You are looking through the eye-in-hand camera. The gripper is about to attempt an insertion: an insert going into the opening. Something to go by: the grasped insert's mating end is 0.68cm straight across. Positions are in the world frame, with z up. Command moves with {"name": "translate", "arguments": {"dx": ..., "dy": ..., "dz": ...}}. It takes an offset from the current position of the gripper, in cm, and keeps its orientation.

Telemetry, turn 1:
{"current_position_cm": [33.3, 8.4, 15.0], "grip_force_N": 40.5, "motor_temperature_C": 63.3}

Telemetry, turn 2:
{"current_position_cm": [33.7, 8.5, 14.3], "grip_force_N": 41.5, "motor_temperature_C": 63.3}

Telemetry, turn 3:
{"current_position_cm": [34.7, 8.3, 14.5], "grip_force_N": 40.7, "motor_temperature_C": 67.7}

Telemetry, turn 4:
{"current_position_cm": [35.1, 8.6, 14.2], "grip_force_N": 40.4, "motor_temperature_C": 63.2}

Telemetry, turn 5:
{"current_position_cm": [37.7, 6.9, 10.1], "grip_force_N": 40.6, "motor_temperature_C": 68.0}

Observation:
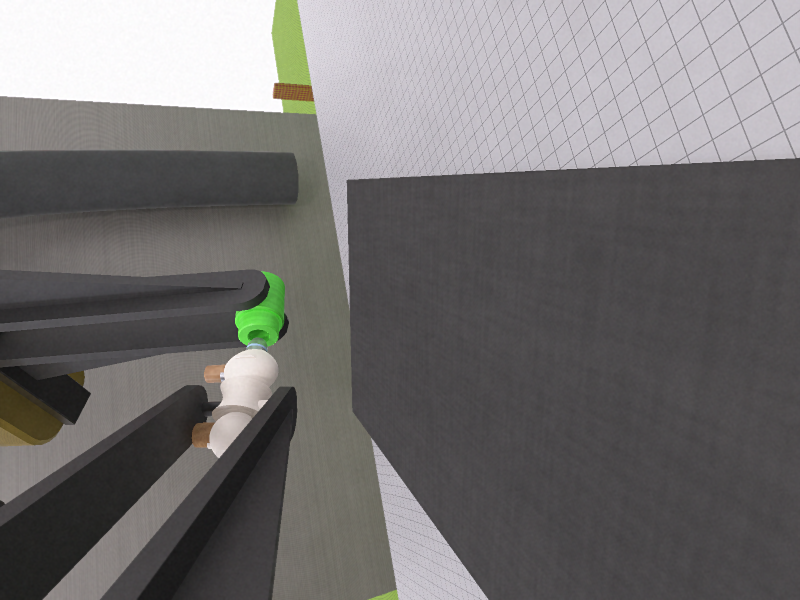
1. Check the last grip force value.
40.6 N
